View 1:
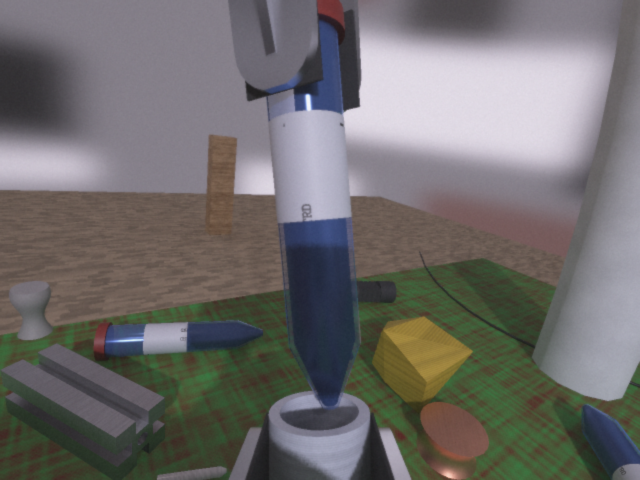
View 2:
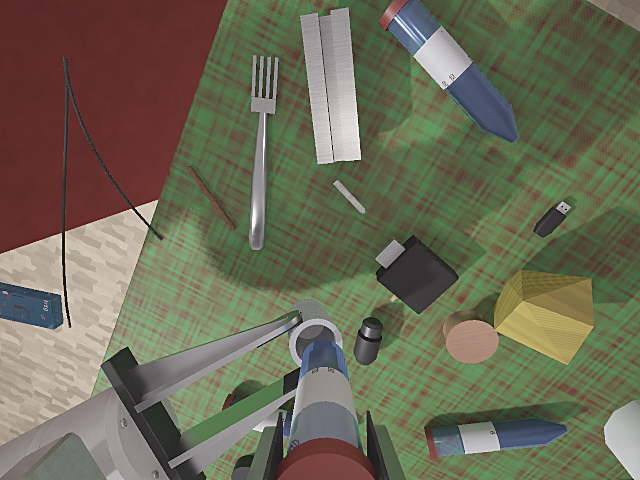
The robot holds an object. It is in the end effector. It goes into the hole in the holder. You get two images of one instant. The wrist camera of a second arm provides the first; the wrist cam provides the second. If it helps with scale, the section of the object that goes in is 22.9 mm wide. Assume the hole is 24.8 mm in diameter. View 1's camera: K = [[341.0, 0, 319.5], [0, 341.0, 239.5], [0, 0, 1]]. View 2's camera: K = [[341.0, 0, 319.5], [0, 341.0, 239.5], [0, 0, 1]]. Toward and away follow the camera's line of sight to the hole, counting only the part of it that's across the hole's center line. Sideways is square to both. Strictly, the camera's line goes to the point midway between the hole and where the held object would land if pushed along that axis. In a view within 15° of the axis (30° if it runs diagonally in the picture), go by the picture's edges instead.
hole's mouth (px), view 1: (319, 410)
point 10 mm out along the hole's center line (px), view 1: (318, 377)
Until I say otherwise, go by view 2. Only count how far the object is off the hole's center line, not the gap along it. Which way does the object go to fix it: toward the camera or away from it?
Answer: Toward the camera, 3.2 mm.
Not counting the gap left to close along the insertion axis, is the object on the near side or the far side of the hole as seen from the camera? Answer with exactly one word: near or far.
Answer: far
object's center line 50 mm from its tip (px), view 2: (323, 384)
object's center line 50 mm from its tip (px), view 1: (317, 250)
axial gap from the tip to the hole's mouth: 0.0005 m
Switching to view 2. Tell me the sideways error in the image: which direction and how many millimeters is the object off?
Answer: Right, 3.0 mm
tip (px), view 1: (330, 404)
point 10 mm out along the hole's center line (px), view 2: (318, 350)
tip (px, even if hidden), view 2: (323, 348)
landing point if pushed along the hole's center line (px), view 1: (330, 406)
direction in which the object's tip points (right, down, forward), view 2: [0.00, 0.00, 1.00]
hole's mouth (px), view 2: (316, 345)
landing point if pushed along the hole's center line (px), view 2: (323, 348)
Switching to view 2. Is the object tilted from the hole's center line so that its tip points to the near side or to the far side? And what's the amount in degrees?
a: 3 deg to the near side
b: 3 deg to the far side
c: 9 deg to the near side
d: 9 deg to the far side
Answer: b
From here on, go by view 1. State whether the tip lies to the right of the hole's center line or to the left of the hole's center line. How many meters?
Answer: right, 0.0035 m
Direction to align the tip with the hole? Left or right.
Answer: left
